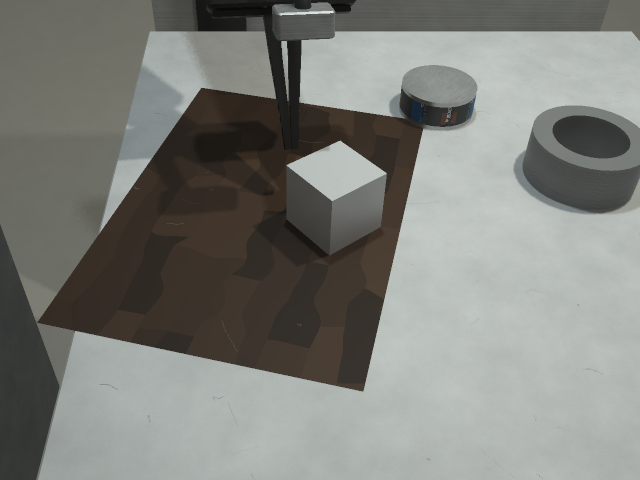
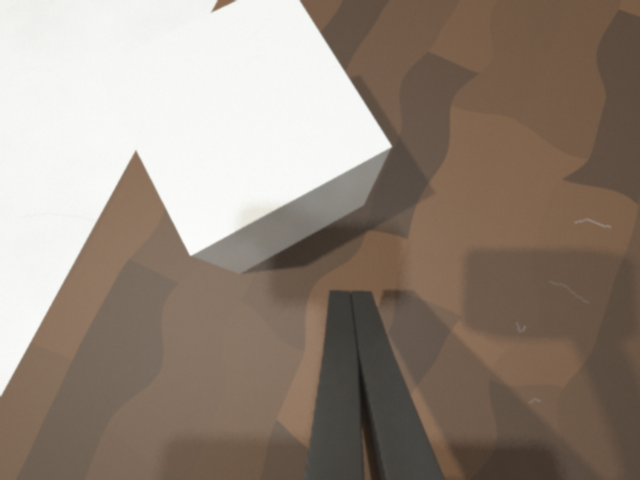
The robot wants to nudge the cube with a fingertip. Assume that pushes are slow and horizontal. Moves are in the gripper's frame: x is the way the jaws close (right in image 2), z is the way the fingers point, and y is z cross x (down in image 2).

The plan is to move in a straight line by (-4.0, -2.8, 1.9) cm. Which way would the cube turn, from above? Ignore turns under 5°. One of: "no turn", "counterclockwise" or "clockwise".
clockwise

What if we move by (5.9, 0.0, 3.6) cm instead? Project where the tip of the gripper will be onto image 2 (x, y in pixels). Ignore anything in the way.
(492, 257)

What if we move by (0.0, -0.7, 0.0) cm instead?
(350, 289)
